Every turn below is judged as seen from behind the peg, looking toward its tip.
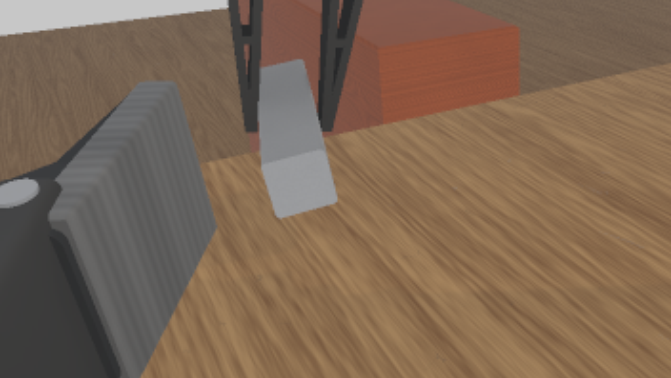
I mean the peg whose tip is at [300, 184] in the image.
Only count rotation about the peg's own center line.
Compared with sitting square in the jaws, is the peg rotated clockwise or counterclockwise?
clockwise
